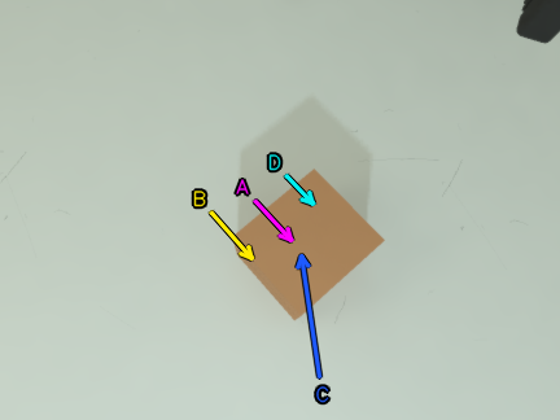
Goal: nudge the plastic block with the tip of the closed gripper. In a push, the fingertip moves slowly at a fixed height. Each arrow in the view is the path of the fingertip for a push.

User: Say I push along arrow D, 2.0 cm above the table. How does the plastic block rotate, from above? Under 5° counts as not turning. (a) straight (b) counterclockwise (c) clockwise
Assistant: c
